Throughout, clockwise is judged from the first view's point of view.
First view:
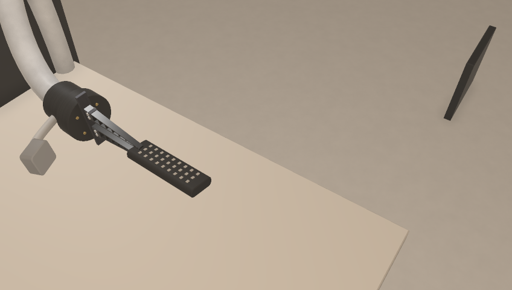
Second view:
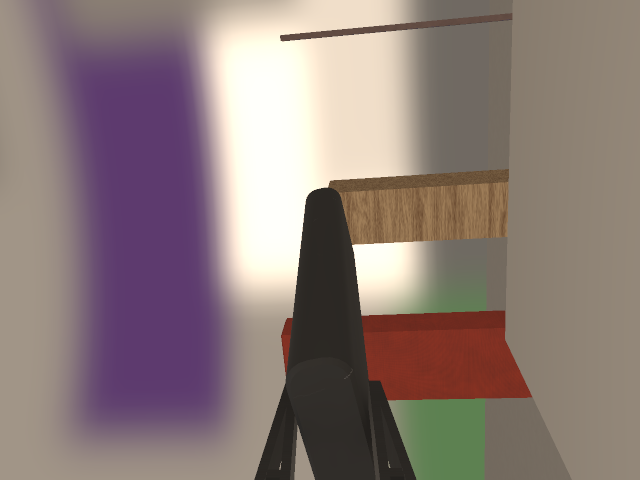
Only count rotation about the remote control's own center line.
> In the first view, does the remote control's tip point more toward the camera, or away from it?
Toward
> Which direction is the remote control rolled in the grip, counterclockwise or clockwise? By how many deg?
12° clockwise
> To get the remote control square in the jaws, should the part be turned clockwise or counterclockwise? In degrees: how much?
12° counterclockwise
